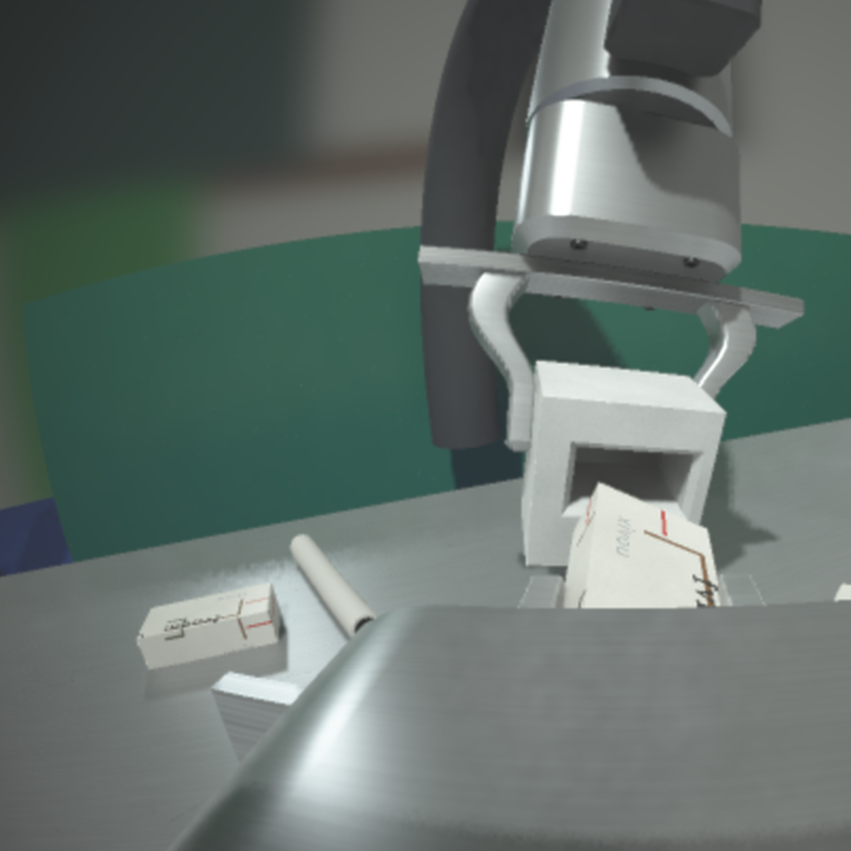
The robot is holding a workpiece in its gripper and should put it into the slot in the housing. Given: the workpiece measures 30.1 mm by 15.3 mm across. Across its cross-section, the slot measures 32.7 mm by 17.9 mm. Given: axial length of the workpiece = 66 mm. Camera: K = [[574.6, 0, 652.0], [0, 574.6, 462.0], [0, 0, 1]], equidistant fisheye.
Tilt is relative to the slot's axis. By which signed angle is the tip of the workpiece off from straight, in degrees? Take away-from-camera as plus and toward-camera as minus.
+4°

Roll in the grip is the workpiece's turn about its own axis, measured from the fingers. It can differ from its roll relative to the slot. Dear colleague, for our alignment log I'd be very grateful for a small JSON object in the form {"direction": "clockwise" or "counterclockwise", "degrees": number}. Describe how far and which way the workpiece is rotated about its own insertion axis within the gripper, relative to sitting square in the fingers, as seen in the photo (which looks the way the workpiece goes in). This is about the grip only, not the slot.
{"direction": "clockwise", "degrees": 27}

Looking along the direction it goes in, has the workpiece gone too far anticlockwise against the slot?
No

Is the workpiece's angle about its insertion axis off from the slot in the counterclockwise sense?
No.

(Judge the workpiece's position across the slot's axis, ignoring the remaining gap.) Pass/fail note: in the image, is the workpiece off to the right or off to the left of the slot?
Off to the left

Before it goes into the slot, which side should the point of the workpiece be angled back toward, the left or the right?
It should be angled back toward the left.

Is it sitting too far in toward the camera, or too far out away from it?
Too far out away from it

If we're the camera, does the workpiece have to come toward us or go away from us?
toward us
